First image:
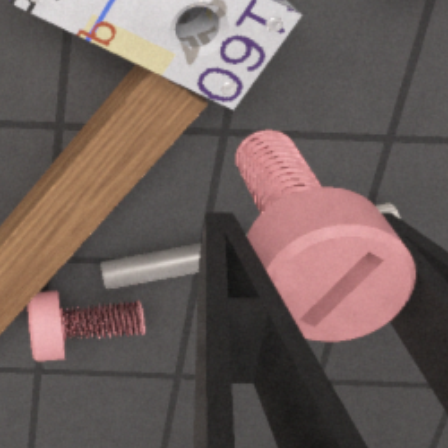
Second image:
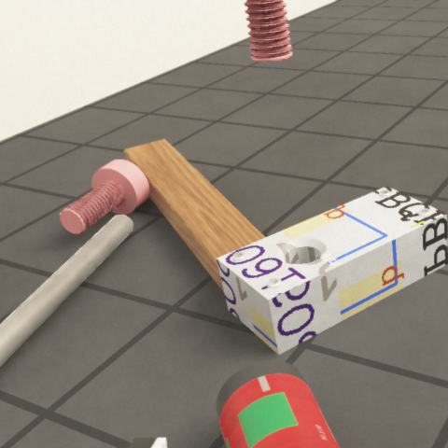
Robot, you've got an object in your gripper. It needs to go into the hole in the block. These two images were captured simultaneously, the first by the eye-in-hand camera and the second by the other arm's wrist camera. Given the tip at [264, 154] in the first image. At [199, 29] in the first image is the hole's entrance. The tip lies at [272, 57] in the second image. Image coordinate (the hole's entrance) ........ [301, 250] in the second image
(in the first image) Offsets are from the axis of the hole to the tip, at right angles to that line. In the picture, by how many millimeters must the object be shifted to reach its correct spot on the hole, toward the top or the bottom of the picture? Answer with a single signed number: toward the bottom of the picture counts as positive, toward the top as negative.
-1.7 mm

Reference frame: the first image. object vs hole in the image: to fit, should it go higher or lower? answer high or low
high

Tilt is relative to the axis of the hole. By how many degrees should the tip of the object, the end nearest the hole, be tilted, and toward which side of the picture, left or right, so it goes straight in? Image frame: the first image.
2° to the left

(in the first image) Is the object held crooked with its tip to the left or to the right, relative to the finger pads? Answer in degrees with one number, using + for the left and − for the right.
-3
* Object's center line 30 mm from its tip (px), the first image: [318, 251]
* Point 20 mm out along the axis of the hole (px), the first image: [219, 59]
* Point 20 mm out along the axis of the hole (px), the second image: [293, 196]
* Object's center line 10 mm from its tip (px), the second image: [267, 20]
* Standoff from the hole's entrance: 62.8 mm
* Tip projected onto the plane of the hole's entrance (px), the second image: [300, 246]
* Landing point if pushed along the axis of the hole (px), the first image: [189, 35]

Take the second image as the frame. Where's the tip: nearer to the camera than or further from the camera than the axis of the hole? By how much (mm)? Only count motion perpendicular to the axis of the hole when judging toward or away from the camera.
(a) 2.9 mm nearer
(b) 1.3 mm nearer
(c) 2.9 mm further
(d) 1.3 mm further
c
